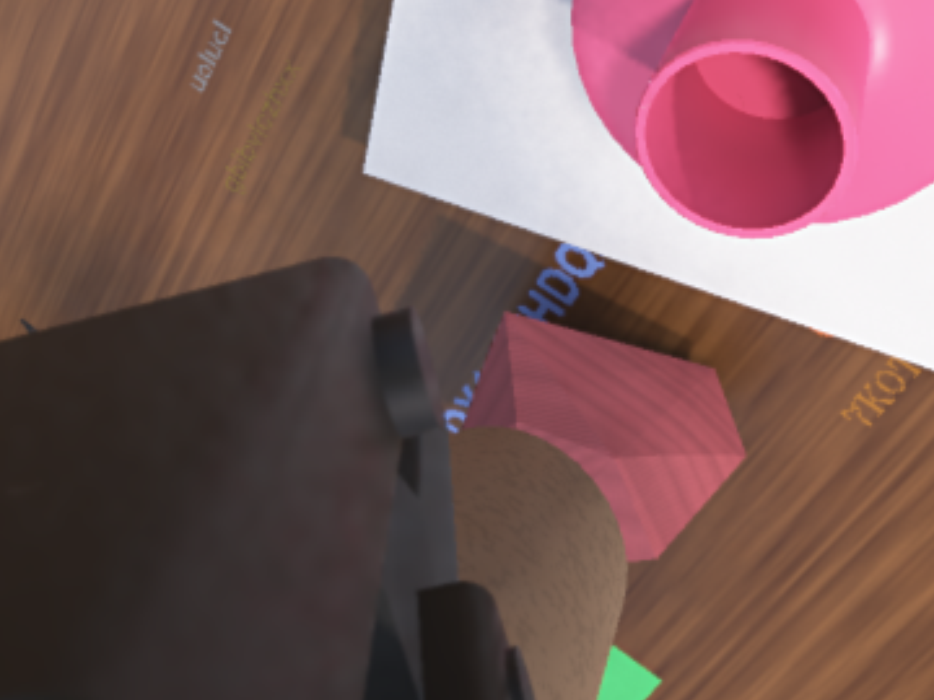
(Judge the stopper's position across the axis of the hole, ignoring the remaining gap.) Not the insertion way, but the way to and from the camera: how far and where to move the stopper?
4.8 mm closer to the camera
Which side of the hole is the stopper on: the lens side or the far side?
the far side
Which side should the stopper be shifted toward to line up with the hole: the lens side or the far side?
the lens side
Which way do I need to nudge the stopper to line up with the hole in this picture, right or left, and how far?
Right, 7.4 mm
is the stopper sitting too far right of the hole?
no
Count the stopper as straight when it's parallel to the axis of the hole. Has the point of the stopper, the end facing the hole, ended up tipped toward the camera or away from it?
Away from it
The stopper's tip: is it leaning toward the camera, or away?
away
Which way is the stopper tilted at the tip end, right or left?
Right
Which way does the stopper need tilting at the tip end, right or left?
Left
